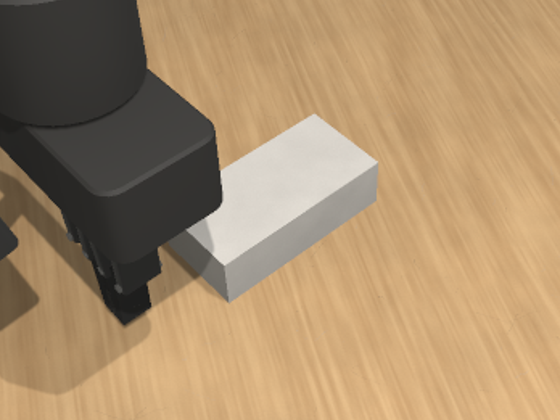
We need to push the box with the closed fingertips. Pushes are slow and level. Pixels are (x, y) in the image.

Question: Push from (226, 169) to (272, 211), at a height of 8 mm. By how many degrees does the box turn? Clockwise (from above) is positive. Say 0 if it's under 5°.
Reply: 0
